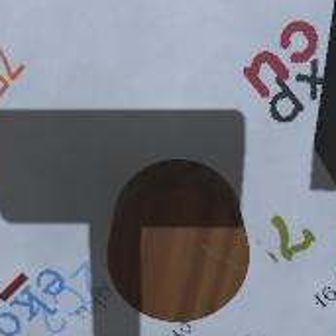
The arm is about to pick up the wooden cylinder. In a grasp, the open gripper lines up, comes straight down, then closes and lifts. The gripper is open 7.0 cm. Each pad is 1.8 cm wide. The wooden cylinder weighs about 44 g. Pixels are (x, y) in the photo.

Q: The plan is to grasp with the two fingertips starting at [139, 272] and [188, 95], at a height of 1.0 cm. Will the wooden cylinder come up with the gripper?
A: No.
